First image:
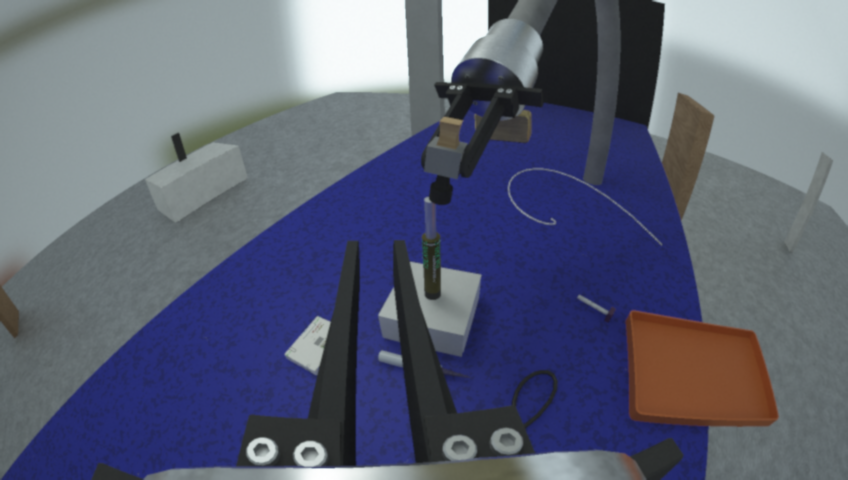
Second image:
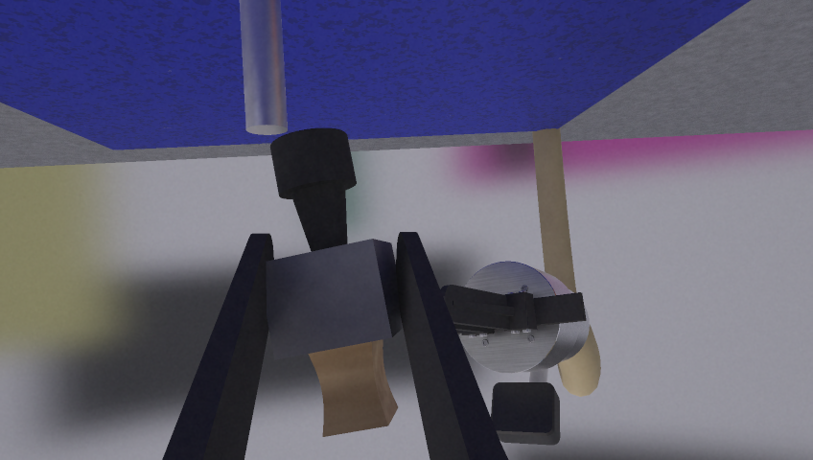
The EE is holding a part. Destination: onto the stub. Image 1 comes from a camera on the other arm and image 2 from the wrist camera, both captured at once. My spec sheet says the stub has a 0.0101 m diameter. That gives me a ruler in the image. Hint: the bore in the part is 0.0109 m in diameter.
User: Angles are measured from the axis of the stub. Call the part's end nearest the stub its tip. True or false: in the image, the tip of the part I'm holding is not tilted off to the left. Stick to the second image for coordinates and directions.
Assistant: False

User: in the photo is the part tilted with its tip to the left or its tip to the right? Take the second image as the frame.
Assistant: left

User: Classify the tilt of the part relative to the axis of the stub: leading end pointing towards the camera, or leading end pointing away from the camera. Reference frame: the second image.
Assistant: away

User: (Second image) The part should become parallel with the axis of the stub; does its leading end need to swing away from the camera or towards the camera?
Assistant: towards

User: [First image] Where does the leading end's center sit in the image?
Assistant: (439, 199)

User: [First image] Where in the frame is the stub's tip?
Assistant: (429, 199)

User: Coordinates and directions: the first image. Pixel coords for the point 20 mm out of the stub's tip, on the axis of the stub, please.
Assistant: (429, 179)

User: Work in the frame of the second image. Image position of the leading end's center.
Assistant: (309, 140)

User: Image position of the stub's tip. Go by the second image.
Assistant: (267, 130)

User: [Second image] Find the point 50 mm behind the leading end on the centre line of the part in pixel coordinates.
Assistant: (346, 335)

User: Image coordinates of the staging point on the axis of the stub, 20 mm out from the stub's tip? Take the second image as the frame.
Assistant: (271, 209)

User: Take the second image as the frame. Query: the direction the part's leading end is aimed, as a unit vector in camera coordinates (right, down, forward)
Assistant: [-0.20, -0.98, 0.08]

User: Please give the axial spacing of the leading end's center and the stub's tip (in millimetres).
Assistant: 3.0 mm

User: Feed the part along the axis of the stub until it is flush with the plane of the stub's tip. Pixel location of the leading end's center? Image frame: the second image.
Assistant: (308, 128)

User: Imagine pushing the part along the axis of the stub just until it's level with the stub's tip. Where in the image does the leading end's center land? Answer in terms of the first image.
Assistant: (439, 202)
